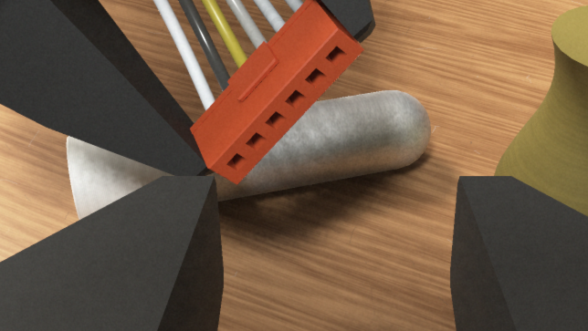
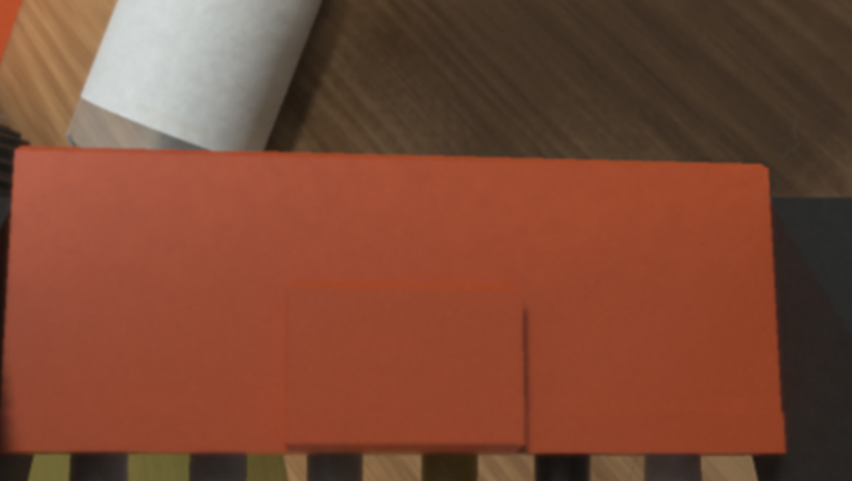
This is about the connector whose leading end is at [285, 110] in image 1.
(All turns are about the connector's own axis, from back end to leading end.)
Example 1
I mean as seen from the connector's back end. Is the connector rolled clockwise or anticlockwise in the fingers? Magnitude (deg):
clockwise, 7°

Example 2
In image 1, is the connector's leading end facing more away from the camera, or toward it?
toward

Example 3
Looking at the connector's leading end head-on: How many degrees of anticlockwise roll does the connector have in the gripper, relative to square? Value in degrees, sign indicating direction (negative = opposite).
7
